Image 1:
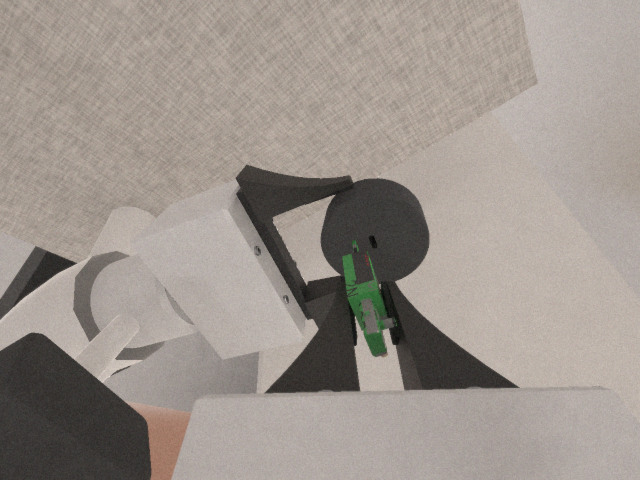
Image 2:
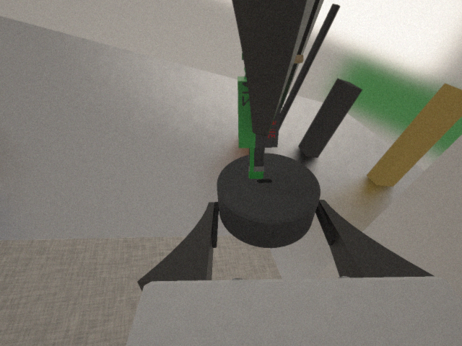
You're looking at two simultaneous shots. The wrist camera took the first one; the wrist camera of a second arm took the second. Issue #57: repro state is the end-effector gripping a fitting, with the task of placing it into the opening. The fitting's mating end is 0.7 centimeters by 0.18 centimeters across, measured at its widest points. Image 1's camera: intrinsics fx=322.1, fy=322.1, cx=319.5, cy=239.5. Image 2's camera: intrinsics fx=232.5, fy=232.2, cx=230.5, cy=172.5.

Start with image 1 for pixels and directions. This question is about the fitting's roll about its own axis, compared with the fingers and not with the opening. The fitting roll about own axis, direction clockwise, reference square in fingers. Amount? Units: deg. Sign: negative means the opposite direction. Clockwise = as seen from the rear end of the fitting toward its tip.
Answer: -20

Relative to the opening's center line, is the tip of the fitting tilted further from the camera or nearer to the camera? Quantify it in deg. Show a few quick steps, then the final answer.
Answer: If it were straight, the fitting would be seen about 33° from end-on
It's seen about 31° from end-on
Its rear end leans 33 - 31 = 2° nearer to the camera, so its tip points further from the camera
=> further, 2 degrees

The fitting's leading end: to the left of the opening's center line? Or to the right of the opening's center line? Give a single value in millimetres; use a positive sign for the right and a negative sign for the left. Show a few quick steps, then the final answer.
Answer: Tip at [355, 246], opening at [373, 242]
Gap along the axis ≈ 8.4 mm
Pushed straight in, it lands at [356, 236]
Its miss has a component of 17.1 px to the left
Scale that way ≈ 2.08 px/mm
Offset = 17.1 / 2.08 = 8.2 mm
=> -8.2

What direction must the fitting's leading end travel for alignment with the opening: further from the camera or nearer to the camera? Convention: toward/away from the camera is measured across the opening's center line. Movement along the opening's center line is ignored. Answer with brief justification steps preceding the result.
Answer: Image 1: tip at [355, 246], opening at [373, 242]
Image 2: tip at [256, 177], opening at [264, 181]
Let g be the gap along the axis, d the offset away from image 1's camera, and s the offset to the right in image 1
s ≈ -8.2 mm
In image 1 it looks 1.8 mm out along the axis: 0.54 g + 0.84 d + 0.04 s = 1.8
In image 2 it looks 1.2 mm out along the axis: 0.75 g - 0.1 d + 0.66 s = 1.2
Solving: g = 8.4 mm, d = -2.9 mm
=> further
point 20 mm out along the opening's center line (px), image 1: [373, 266]
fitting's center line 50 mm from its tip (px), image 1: [371, 323]
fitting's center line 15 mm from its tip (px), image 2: [256, 149]
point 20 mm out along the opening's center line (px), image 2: [267, 148]
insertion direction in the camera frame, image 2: [0.03, 0.77, 0.64]
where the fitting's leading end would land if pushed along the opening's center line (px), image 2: [255, 190]

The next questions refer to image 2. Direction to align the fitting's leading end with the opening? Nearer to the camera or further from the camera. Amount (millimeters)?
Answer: further, 7.6 mm

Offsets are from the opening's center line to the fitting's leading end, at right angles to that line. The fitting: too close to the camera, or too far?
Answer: Too close

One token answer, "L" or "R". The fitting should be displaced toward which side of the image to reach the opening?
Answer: R

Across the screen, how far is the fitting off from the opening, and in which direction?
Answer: 4.3 mm to the left
